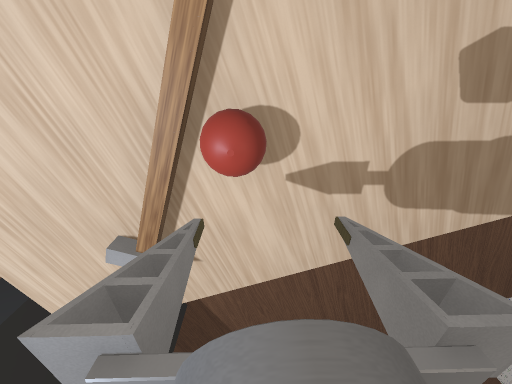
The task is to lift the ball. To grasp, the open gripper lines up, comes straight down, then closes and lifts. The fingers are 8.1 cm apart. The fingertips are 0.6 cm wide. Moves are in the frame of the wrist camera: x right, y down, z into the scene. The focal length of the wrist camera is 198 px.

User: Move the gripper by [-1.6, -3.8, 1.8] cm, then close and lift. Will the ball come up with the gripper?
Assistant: No.

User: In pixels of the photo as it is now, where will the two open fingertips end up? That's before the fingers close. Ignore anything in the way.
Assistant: [188, 165] and [302, 164]

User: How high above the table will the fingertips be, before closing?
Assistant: 4.1 cm
